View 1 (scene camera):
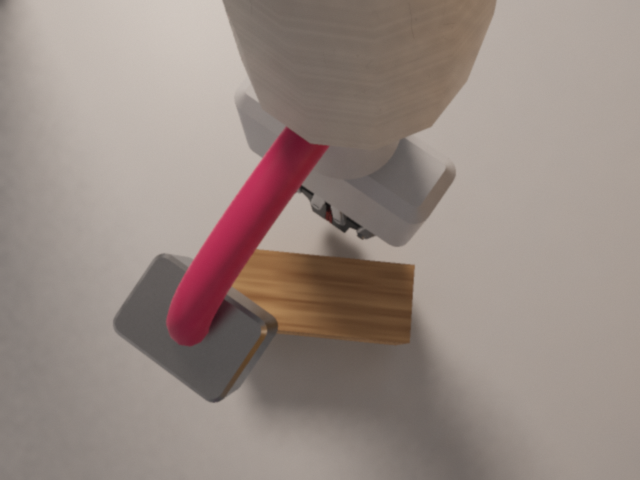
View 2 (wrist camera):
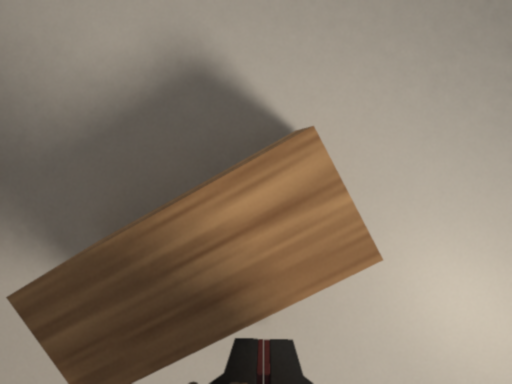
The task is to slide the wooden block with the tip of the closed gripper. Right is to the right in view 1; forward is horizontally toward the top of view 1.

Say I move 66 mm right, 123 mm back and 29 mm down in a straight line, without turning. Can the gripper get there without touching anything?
No
